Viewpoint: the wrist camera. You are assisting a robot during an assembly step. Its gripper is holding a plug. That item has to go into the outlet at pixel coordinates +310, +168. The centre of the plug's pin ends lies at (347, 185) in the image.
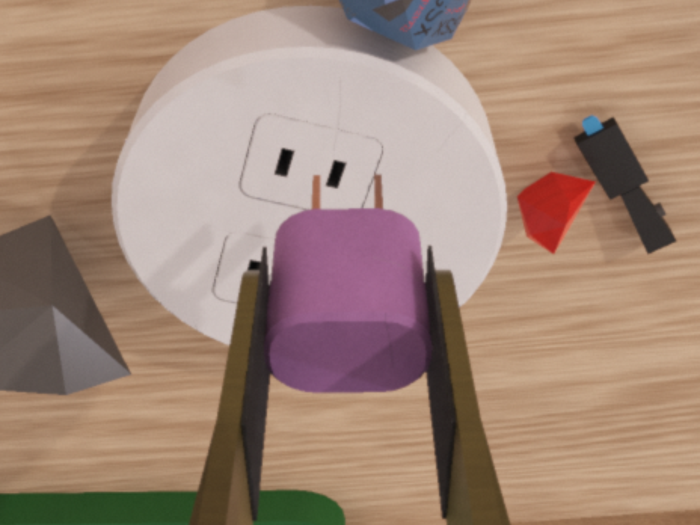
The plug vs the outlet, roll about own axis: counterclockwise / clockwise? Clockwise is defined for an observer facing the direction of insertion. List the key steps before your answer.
Across its tip, its midline runs from (313, 185) to (381, 185)
Matched to the outlet, that would run from (314, 178) to (379, 192)
So it's rolled about 16° counterclockwise
Final answer: Counterclockwise
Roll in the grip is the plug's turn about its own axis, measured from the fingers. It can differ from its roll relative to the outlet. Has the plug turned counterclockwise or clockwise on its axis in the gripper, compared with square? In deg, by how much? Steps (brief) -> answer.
Across its tip, its midline runs from (313, 185) to (381, 185)
Square in the fingers, that would run from (313, 185) to (381, 185)
So it's rolled about 0°
Final answer: 0°
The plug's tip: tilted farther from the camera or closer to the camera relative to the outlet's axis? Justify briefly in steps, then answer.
Tip at (347, 185)
30 mm back along its center line: (347, 285)
If it were straight, that would be at (348, 282)
The difference has a component of 3.6 px farther from the camera
At about 4.12 px/mm, that's 3.6 / 4.12 = 0.9 mm
Its rear end leans asin(0.9 / 30) = 2° that way, so its tip points closer to the camera
Final answer: Closer
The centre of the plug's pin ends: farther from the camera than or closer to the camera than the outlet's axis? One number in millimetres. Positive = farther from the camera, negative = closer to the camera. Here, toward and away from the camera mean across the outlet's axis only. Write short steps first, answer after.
Tip at (347, 185), outlet at (310, 168)
Gap along the axis ≈ 22.2 mm
Pushed straight in, it lands at (346, 129)
Its miss has a component of 39.9 px closer to the camera
Scale that way ≈ 3.56 px/mm
Offset = 39.9 / 3.56 = 11.2 mm
Final answer: -11.2
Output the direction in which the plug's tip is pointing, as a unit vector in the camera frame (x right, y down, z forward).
[-0.01, -0.60, 0.80]
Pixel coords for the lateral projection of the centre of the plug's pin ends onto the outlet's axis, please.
(306, 226)
